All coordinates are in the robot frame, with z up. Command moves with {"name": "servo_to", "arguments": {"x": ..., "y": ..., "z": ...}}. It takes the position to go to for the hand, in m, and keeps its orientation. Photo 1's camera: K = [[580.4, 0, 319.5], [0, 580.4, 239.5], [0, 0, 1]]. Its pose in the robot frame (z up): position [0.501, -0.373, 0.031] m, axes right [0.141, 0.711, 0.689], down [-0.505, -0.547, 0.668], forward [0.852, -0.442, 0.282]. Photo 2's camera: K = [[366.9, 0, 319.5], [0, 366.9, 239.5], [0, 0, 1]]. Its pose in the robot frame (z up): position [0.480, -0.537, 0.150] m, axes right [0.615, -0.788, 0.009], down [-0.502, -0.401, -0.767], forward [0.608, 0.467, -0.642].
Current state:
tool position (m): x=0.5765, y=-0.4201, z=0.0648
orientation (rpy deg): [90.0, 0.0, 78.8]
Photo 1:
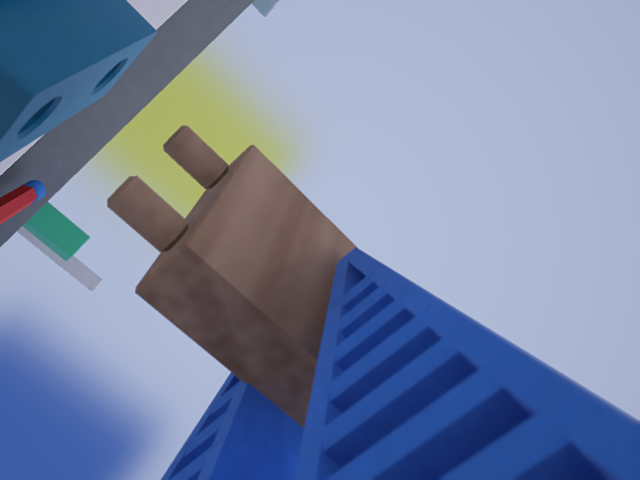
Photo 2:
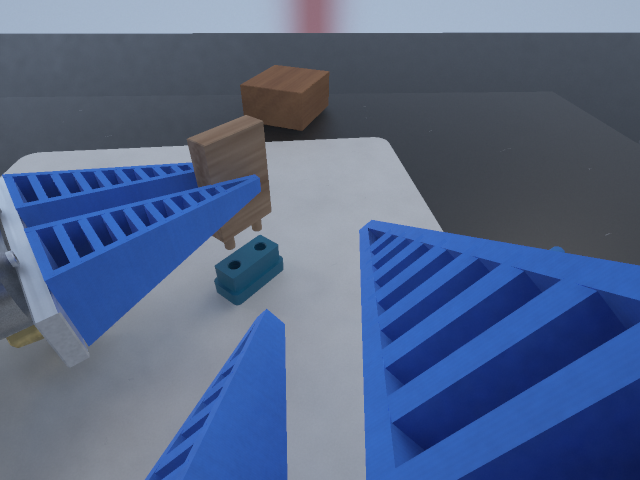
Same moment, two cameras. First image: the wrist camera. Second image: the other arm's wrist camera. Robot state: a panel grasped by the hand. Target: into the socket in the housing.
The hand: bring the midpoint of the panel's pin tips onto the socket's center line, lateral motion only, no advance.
{"name": "servo_to", "arguments": {"x": 0.5767, "y": -0.4203, "z": 0.0648}}
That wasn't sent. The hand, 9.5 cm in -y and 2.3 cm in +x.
{"name": "servo_to", "arguments": {"x": 0.5995, "y": -0.5151, "z": 0.0648}}
